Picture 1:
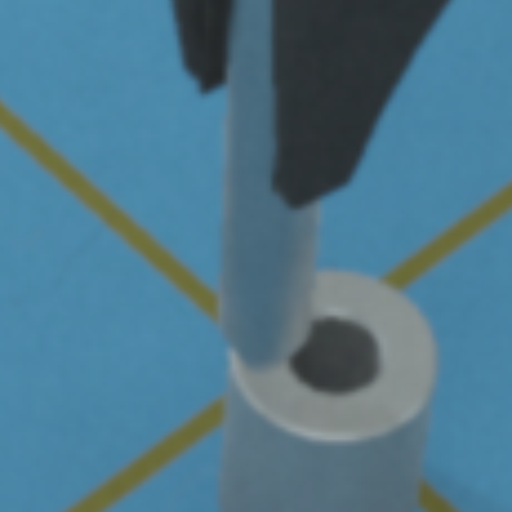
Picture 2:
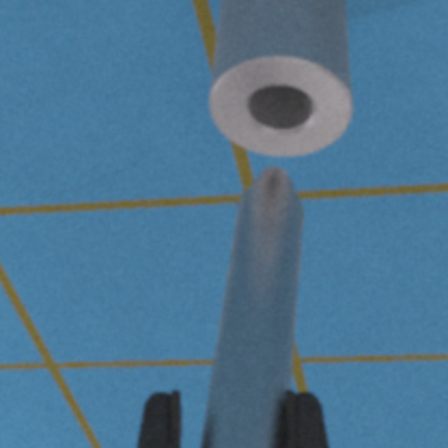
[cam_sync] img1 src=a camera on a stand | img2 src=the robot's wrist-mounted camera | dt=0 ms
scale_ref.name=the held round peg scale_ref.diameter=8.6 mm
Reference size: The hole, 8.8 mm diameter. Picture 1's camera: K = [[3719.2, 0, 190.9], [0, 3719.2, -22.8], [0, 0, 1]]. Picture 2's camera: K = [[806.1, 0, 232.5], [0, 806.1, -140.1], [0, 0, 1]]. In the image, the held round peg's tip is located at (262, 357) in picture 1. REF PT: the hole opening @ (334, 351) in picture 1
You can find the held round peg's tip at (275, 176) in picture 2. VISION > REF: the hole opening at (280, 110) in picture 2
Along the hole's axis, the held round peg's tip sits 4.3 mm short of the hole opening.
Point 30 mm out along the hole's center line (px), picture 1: (359, 148)
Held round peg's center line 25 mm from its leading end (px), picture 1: (273, 170)
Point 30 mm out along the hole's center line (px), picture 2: (274, 340)
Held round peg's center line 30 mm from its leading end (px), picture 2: (246, 418)
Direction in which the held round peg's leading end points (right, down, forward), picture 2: [0.14, -0.50, 0.85]
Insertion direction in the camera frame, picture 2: [0.07, -0.52, 0.85]
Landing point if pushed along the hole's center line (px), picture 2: (275, 150)
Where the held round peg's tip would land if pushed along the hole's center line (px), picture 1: (260, 384)
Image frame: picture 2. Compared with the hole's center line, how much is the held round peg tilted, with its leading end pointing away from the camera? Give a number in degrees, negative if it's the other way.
1
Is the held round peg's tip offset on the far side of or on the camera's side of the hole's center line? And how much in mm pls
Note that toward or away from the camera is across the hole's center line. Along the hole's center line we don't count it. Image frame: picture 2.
Far side, 8.0 mm
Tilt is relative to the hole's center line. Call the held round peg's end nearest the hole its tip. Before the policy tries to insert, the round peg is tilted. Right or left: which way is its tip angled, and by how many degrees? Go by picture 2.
Right, 4 degrees
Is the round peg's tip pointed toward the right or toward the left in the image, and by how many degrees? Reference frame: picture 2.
Toward the right, 4°
